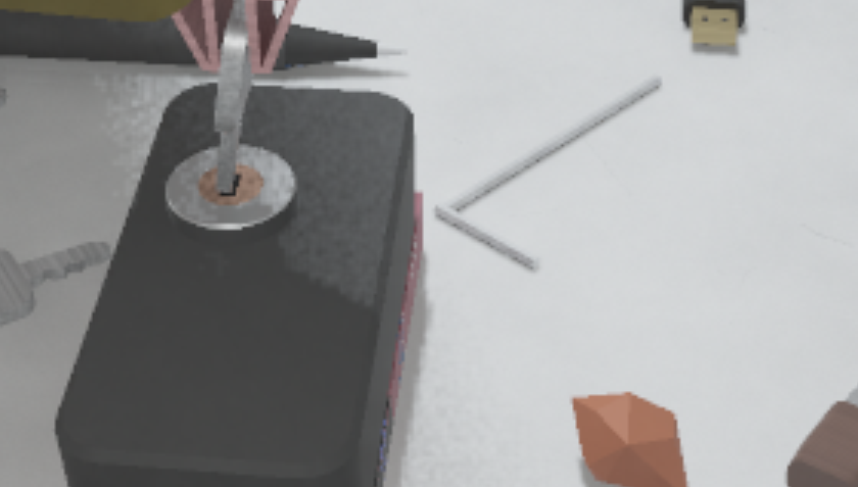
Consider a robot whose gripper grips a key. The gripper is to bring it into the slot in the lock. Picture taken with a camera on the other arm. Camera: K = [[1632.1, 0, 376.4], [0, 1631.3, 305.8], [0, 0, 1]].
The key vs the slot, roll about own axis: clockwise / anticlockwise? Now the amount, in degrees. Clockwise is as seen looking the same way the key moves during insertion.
Hard to tell from this view: somewhere between 13° clockwise and 20° anticlockwise. A closer look or another angle would help.

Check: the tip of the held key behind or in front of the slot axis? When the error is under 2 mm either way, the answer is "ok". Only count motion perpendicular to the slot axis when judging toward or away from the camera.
in front

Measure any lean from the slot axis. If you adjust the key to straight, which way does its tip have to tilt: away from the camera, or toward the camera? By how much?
Toward the camera, 3 degrees

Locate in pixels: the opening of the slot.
(230, 184)

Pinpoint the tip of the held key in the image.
(224, 188)

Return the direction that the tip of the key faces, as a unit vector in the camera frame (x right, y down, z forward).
[-0.15, 0.69, 0.71]

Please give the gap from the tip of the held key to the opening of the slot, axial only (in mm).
4

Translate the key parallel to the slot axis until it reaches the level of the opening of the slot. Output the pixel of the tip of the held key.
(226, 203)

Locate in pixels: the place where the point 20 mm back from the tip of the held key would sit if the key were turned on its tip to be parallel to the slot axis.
(214, 103)
